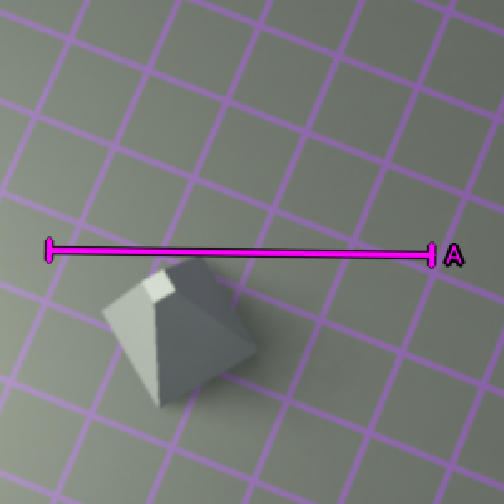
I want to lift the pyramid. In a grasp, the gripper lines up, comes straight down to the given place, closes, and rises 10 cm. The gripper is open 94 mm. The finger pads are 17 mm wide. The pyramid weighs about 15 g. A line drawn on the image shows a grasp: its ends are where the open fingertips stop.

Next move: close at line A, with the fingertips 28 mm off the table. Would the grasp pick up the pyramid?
No
